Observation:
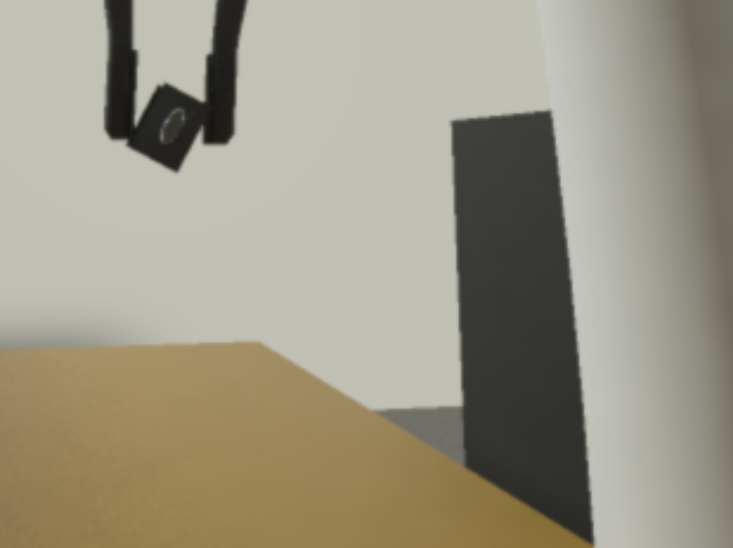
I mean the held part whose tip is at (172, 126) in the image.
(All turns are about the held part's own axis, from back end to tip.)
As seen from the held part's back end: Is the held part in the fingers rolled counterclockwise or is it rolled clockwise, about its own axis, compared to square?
counterclockwise

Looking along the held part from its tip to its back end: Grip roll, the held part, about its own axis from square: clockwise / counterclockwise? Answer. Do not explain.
clockwise
